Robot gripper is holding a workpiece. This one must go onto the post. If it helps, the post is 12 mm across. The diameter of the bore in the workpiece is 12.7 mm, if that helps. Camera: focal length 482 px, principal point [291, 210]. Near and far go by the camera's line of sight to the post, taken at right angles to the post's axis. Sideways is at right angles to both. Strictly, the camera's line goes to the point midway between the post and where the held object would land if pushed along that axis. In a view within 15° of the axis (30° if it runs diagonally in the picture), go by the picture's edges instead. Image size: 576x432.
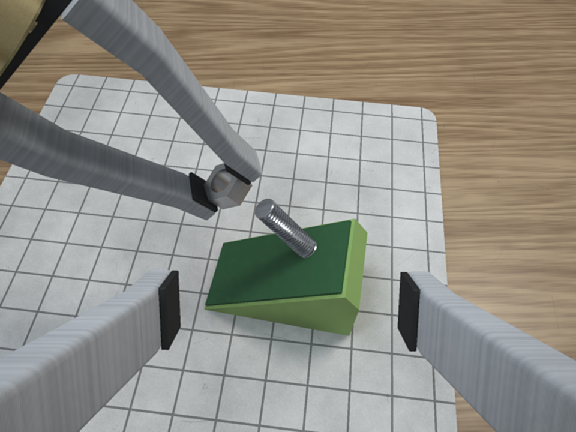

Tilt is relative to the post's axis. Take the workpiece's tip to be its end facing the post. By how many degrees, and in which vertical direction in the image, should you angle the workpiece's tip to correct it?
6° down

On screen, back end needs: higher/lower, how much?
Higher, 6°

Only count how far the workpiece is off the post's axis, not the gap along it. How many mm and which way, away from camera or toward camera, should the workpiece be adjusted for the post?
4.6 mm toward the camera.

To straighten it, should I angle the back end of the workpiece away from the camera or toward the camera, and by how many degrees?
Away from the camera, 5 degrees

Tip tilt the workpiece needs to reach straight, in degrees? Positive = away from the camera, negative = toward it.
-5°

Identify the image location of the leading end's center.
[234, 190]

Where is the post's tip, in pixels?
[263, 207]

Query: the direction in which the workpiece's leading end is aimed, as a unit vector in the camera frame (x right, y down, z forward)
[0.55, 0.42, 0.72]

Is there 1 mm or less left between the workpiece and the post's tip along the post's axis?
No

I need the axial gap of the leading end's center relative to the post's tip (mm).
16.5 mm

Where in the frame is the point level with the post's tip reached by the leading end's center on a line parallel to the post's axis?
[255, 208]

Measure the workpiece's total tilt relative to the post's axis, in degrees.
8 degrees
